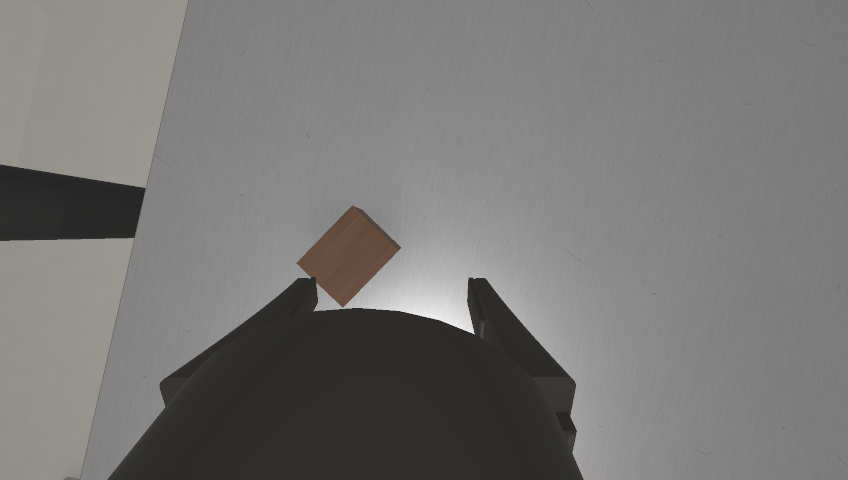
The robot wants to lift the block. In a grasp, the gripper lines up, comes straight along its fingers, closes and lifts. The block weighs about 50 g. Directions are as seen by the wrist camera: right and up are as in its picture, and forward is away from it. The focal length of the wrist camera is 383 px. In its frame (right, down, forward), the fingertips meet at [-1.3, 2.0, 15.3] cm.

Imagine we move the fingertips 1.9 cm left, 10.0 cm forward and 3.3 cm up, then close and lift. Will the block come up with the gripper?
No.

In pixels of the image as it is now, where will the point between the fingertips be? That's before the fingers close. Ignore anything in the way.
[376, 219]

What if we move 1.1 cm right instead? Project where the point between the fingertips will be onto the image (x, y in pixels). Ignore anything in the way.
[420, 289]

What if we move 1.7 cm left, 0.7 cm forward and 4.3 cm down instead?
[353, 389]

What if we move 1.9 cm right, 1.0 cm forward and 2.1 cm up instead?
[438, 235]

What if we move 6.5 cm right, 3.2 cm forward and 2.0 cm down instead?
[531, 322]

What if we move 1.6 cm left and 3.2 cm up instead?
[352, 208]

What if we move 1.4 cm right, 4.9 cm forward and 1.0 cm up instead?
[426, 259]

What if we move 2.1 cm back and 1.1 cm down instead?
[387, 328]

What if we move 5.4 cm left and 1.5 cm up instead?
[258, 251]
